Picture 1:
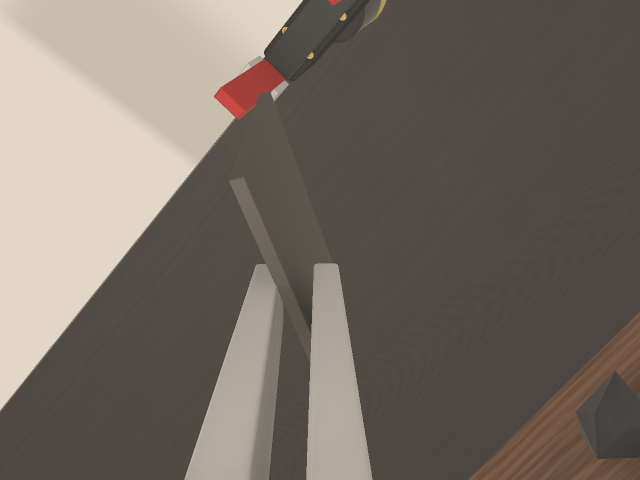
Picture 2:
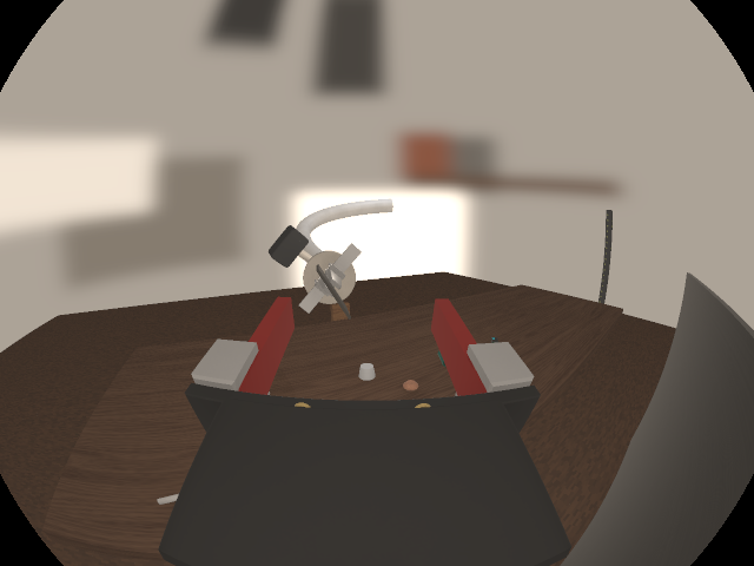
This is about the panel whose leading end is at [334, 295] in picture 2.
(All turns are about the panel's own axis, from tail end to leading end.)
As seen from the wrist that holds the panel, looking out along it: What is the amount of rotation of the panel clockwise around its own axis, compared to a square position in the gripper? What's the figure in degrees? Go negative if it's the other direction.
-17

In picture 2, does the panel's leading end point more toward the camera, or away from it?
toward

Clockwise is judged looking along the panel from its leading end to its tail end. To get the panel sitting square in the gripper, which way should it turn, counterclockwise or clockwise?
counterclockwise

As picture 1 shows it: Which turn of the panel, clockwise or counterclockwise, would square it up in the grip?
clockwise
